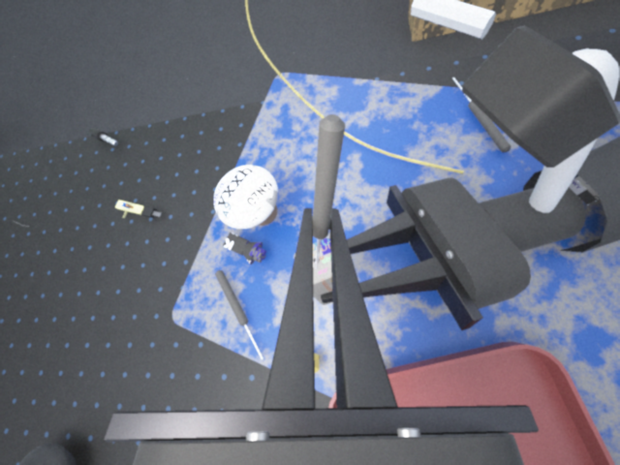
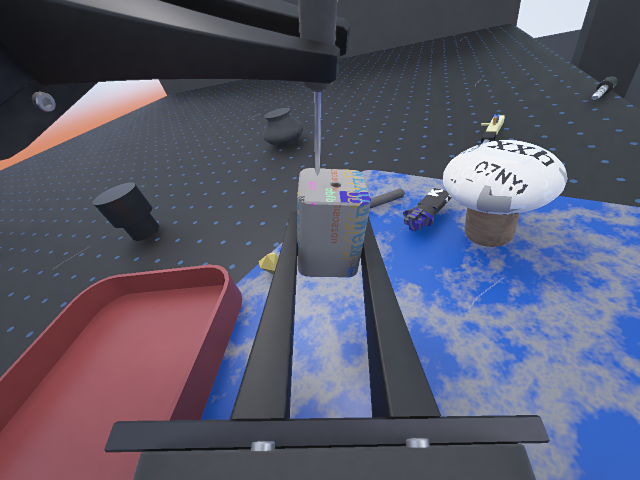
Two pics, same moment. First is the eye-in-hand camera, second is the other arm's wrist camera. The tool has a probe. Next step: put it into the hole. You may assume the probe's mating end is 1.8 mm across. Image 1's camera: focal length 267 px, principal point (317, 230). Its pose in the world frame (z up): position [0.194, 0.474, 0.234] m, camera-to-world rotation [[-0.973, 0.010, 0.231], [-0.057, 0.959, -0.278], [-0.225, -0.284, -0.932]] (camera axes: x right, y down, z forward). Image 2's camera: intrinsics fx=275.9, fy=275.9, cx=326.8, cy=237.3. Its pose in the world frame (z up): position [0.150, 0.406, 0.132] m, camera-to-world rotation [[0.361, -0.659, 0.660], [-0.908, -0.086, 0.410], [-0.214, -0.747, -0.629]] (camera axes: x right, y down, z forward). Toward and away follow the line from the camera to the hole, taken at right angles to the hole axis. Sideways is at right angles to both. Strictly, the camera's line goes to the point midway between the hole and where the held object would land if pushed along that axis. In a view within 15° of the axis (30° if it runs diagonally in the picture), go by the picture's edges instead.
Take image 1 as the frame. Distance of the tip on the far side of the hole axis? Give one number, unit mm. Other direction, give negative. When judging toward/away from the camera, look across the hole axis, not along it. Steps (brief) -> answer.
Image 1: tip at (315, 269), hole at (316, 259)
Image 2: tip at (317, 175), hole at (336, 184)
Let g be the gap along the axis, d the offset away from image 1's camera, and s the offset to the right in image 1
s ≈ -3.4 mm
In image 1 it looks -4.1 mm out along the axis: 0.52 g + 0.85 d + 0.02 s = -4.1
In image 2 it looks 2.4 mm out along the axis: 0.88 g + 0.19 d - 0.44 s = 2.4
Solving: g = 2.4 mm, d = -6.2 mm
=> -6.2
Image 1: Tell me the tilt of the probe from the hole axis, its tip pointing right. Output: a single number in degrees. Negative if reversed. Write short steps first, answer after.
Tip at (315, 269)
50 mm back along its center line: (322, 212)
If it were straight, that would be at (279, 221)
The difference has a component of 40.0 px right
At about 2.39 px/mm, that's 40.0 / 2.39 = 16.7 mm
Its rear end leans asin(16.7 / 50) = 20° that way, so its tip points left
=> -20
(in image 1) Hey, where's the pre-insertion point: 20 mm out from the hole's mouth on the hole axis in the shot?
(304, 243)
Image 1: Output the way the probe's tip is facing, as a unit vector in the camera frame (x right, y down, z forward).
[-0.06, 0.59, 0.80]
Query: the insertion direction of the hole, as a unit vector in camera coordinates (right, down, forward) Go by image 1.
[0.30, 0.51, 0.80]
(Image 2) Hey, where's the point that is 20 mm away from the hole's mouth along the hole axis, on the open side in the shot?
(341, 129)
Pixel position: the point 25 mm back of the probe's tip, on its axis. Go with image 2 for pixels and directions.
(317, 116)
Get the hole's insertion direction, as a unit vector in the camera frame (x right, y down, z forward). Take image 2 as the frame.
[-0.06, 0.77, 0.64]
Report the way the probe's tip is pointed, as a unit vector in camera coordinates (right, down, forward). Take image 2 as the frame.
[-0.03, 0.48, 0.87]
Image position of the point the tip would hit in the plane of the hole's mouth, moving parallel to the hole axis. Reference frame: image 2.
(317, 181)
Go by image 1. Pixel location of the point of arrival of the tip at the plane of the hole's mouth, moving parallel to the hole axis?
(317, 270)
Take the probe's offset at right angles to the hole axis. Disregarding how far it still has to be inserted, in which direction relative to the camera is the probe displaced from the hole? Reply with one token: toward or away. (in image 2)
away
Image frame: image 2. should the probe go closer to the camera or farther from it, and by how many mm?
closer to the camera, 1.0 mm
